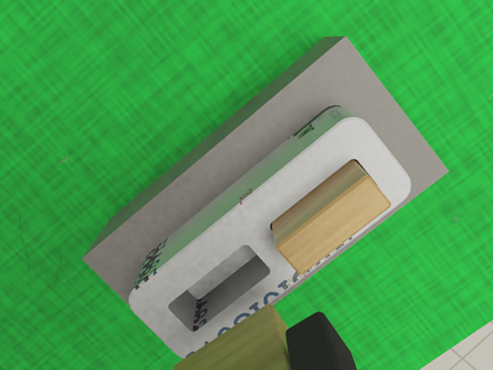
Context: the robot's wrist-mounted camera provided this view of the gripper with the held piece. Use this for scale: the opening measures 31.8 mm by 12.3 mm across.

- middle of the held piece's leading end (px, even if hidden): (232, 348)
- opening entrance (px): (218, 289)
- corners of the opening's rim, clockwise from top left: (165, 306), (246, 242), (272, 271), (192, 333)
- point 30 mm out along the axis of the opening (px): (214, 344)
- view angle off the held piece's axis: 30°
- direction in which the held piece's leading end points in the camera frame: [-0.09, -0.22, 0.97]
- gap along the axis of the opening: 23.7 mm
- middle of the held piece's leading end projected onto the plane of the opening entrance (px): (233, 304)
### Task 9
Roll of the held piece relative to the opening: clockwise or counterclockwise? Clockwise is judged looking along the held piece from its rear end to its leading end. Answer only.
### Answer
clockwise
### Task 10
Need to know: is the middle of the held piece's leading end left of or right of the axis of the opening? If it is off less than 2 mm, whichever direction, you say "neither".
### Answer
right
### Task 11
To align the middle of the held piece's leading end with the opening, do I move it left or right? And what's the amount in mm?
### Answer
left, 4.6 mm
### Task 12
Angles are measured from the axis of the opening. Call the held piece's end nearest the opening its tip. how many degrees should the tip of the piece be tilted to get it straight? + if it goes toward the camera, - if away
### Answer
+3°
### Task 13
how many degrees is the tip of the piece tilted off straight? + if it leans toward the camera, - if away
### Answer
-3°
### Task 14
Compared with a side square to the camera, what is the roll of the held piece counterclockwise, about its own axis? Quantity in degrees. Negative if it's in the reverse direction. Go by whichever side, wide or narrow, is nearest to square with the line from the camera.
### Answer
+28
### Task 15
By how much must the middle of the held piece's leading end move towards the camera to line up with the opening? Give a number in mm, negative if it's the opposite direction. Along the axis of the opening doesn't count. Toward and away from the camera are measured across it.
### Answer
+5.0
